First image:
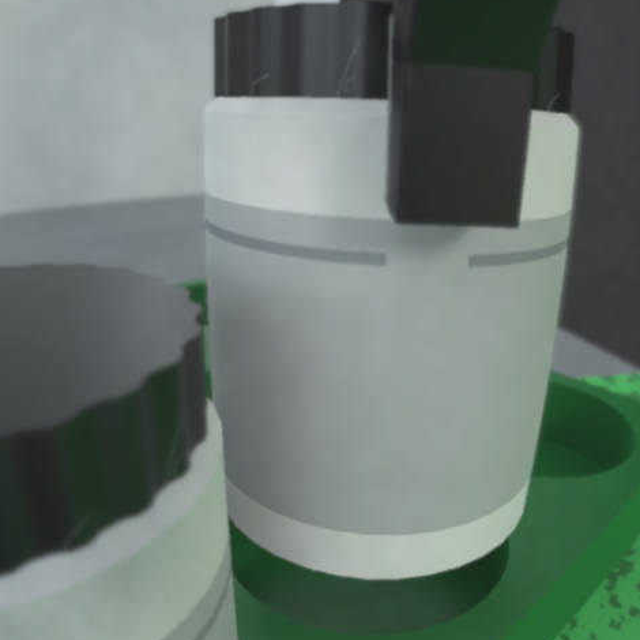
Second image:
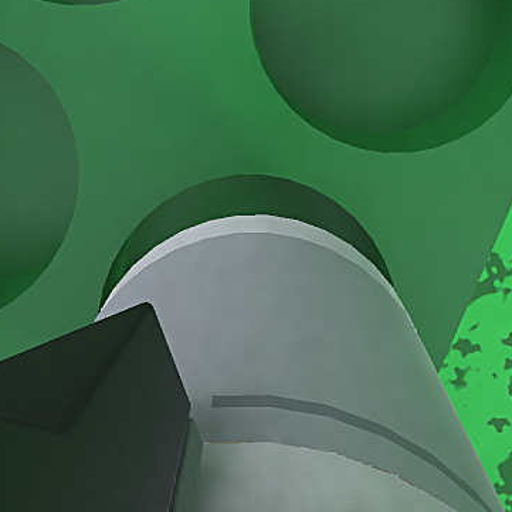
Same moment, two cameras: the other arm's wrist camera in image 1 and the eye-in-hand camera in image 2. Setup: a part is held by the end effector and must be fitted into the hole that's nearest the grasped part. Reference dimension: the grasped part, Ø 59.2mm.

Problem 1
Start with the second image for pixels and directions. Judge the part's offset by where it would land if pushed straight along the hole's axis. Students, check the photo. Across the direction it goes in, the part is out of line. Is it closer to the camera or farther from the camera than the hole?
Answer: Farther
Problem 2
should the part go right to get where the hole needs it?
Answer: no
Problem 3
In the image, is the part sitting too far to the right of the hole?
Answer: Yes
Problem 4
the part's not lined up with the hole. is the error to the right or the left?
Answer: to the right
